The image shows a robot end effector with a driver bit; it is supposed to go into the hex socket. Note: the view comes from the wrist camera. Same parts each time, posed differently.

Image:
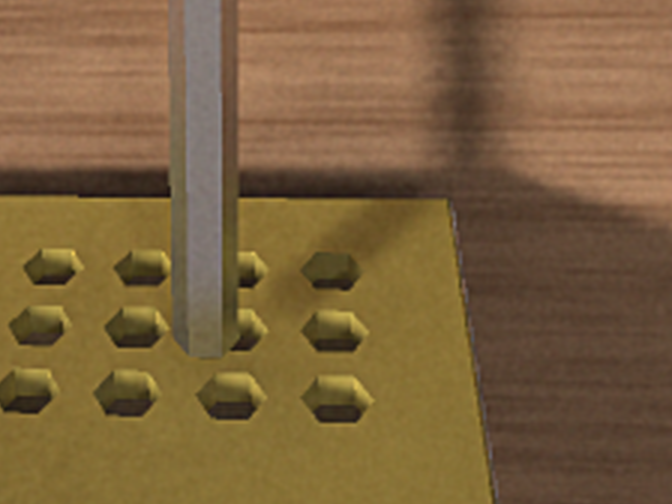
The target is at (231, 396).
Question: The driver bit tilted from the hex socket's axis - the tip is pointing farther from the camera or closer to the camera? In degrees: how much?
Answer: 4° closer
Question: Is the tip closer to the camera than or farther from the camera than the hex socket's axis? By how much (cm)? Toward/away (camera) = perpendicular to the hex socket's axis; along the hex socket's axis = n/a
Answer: 0.39 cm farther
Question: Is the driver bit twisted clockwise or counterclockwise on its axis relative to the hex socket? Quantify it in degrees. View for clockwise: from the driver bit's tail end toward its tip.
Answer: 3° counterclockwise

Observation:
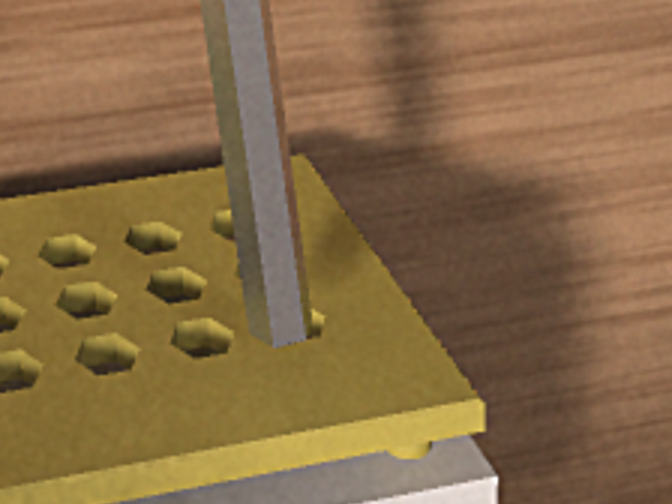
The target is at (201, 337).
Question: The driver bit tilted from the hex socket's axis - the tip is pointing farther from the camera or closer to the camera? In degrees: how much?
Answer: 2° farther
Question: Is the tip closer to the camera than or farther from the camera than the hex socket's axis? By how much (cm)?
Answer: 0.46 cm closer
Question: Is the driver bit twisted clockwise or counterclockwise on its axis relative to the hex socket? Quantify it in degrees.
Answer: 2° clockwise

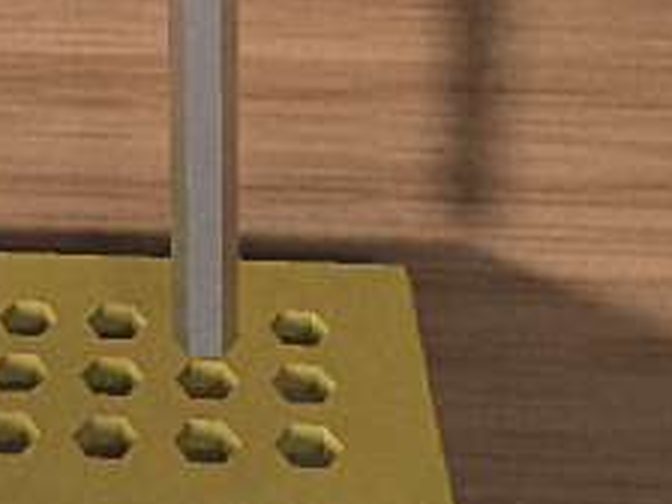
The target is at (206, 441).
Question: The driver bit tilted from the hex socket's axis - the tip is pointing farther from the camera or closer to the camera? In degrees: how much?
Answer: 0°
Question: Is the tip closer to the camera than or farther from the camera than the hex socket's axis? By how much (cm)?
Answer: 0.00 cm
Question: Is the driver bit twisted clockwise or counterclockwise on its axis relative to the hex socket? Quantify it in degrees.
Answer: 0°

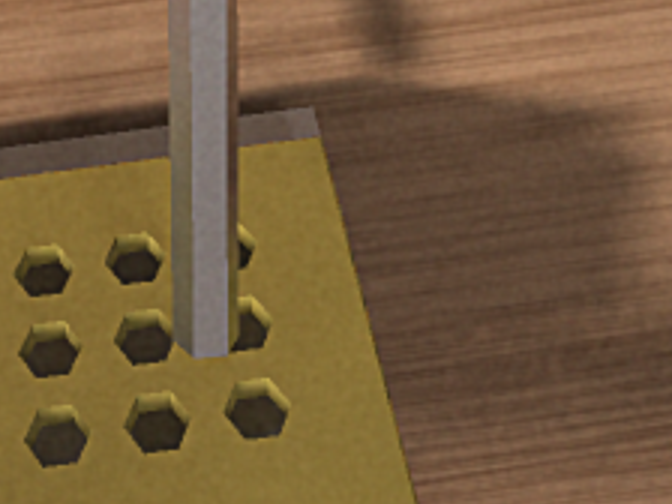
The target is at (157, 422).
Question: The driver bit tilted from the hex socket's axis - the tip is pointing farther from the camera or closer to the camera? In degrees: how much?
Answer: 24° closer
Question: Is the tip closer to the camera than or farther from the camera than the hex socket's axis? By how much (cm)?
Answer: 0.32 cm farther
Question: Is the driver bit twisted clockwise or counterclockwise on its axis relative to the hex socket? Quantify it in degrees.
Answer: 2° counterclockwise

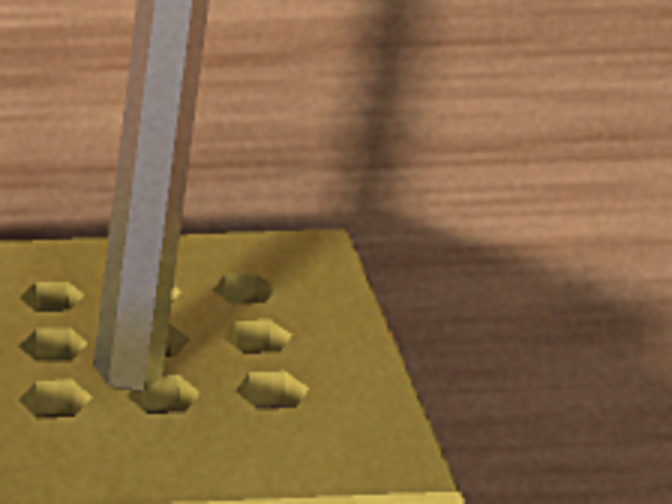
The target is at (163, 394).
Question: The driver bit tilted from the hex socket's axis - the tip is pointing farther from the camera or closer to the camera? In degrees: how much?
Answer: 1° closer
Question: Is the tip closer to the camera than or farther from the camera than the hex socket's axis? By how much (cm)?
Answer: 0.23 cm farther
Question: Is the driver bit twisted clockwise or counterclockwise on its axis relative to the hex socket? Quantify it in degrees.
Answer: 7° clockwise

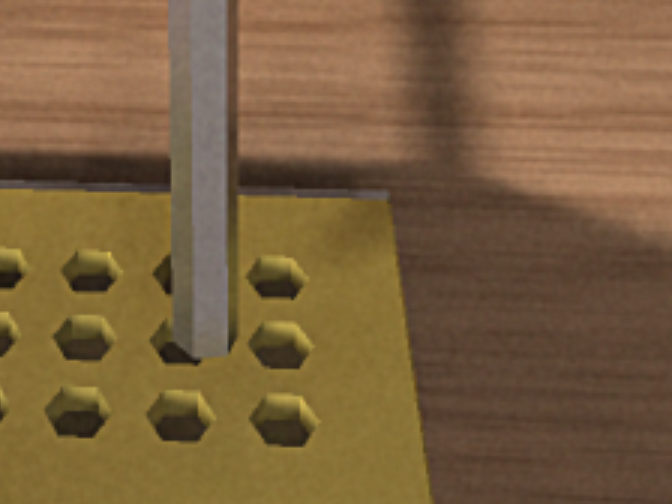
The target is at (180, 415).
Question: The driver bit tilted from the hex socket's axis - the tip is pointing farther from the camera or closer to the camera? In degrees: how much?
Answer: 11° closer
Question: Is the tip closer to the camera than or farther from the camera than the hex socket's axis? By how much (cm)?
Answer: 0.34 cm farther
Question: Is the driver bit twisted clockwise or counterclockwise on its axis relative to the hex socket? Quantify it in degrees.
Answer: 10° counterclockwise

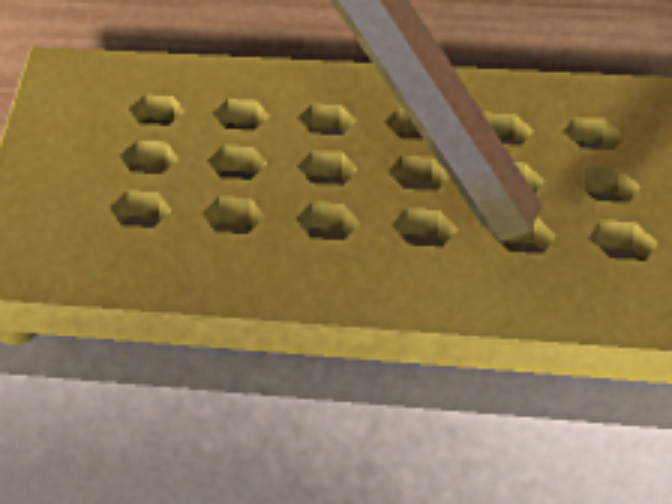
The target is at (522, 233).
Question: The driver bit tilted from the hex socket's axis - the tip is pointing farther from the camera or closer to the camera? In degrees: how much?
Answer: 14° farther
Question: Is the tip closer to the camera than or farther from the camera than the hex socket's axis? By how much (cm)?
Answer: 0.39 cm closer
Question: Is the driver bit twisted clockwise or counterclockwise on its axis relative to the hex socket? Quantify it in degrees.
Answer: 1° counterclockwise

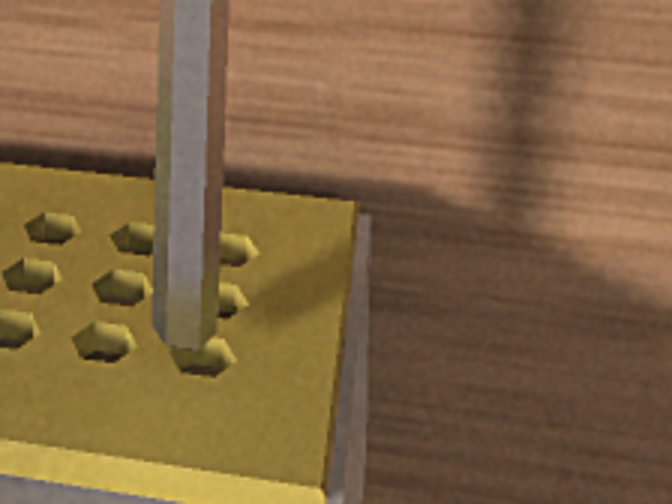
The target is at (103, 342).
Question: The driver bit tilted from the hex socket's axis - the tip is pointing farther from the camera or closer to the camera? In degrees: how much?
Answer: 2° farther
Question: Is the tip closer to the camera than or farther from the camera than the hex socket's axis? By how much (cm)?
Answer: 0.22 cm closer
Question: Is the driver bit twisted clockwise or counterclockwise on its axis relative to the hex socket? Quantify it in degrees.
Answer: 6° counterclockwise
